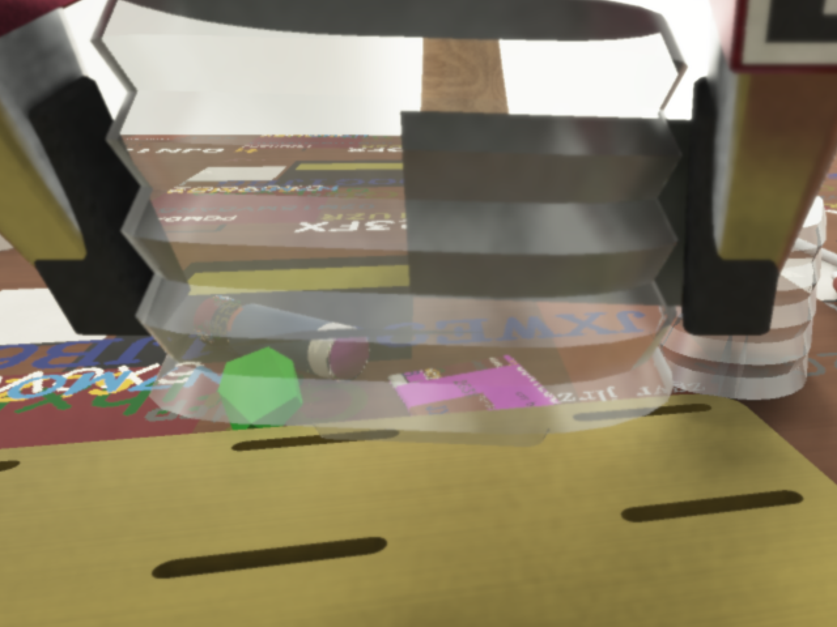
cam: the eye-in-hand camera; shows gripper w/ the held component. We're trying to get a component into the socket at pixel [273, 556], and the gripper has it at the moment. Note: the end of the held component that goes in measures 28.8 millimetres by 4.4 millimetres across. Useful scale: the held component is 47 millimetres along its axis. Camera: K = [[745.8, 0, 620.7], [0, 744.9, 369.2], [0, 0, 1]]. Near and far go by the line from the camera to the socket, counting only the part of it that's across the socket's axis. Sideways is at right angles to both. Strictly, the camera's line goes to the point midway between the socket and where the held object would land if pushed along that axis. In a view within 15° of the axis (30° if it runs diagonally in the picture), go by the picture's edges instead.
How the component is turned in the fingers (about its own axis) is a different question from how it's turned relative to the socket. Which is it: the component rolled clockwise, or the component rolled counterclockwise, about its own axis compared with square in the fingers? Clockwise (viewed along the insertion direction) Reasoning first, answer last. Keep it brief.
Across its tip, its midline runs from (323, 432) to (540, 440)
Square in the fingers, that would run from (322, 433) to (541, 439)
So it's rolled about 2° clockwise
Answer: clockwise
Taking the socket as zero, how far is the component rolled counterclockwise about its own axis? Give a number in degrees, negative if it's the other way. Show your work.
Across its tip, its midline runs from (323, 432) to (540, 440)
Matched to the socket, that would run from (315, 443) to (540, 429)
So it's rolled about 16° clockwise
Answer: -16
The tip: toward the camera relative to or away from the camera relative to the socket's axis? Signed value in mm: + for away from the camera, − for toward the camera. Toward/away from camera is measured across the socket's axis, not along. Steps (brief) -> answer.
Tip at (431, 436), socket at (273, 556)
Gap along the axis ≈ 18.7 mm
Pushed straight in, it lands at (442, 569)
Its miss has a component of 44.1 px toward the camera
Scale that way ≈ 3.9 px/mm
Offset = 44.1 / 3.9 = 11.3 mm
Answer: -11.3
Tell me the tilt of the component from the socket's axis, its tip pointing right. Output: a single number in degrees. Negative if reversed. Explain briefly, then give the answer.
Tip at (431, 436)
30 mm back along its center line: (419, 184)
If it were straight, that would be at (411, 184)
The difference has a component of 7.3 px right
At about 9.3 px/mm, that's 7.3 / 9.3 = 0.8 mm
Its rear end leans asin(0.8 / 30) = 2° that way, so its tip points left
Answer: -2
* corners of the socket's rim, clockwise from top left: (161, 560), (386, 535), (384, 552), (148, 580)
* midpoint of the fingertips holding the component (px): (429, 312)
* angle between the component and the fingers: 24°
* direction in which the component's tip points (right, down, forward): [-0.03, 0.95, 0.30]
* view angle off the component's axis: 68°
